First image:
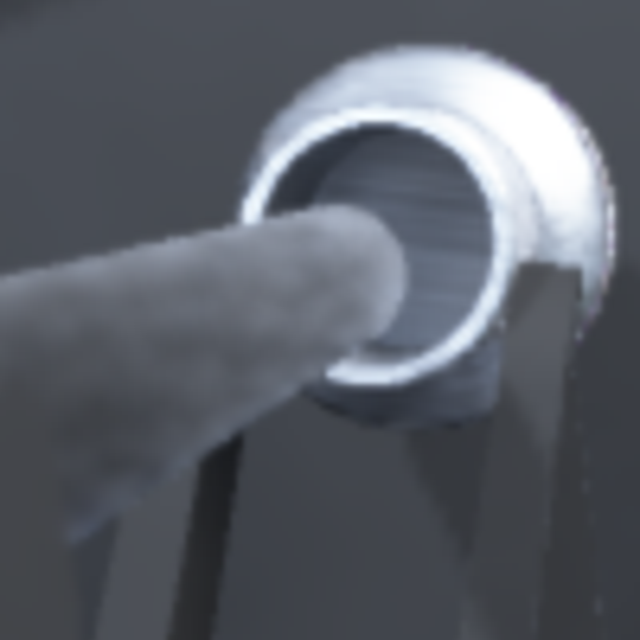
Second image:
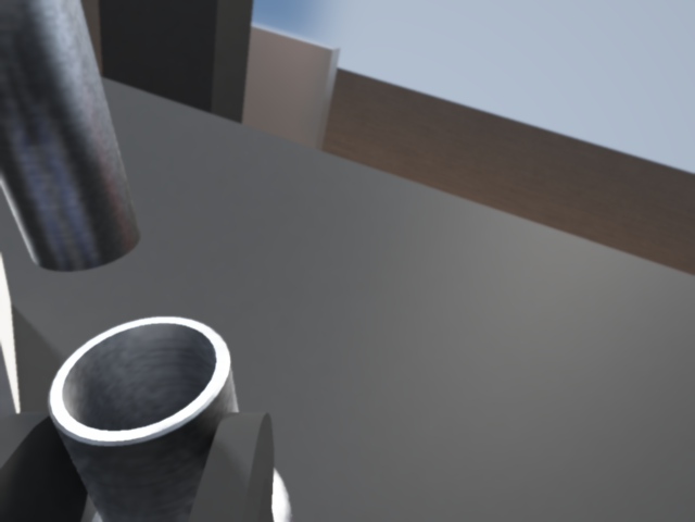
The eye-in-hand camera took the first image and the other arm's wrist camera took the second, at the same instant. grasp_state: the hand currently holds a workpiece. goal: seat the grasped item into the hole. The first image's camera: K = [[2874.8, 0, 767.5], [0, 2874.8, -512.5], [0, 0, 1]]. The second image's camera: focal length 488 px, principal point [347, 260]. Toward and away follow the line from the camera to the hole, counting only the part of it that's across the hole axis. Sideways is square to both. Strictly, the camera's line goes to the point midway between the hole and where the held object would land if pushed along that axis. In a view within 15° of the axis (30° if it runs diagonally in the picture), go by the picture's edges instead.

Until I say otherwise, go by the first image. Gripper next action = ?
It's lined up and straight, so slide it straight in.
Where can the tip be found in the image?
[334, 278]
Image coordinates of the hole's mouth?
[375, 243]
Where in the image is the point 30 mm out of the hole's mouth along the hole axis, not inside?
[327, 253]
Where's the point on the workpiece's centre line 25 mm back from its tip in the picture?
[286, 299]
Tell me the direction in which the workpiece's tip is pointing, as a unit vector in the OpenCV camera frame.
[-0.03, 0.22, 0.98]
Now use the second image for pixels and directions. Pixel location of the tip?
[88, 242]
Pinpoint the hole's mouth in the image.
[142, 370]
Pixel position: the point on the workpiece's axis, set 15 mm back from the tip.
[37, 91]
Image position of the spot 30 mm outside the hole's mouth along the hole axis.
[72, 143]
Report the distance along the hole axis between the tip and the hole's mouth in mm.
20.3 mm
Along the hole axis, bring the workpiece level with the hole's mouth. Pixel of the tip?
[134, 382]
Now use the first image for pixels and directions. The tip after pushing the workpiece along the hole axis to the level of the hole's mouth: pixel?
[366, 270]
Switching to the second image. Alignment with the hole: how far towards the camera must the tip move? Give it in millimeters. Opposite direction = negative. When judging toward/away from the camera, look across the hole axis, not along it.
-1.6
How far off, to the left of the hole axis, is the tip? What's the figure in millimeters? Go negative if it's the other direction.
1.3
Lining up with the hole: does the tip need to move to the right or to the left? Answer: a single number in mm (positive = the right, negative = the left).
1.3
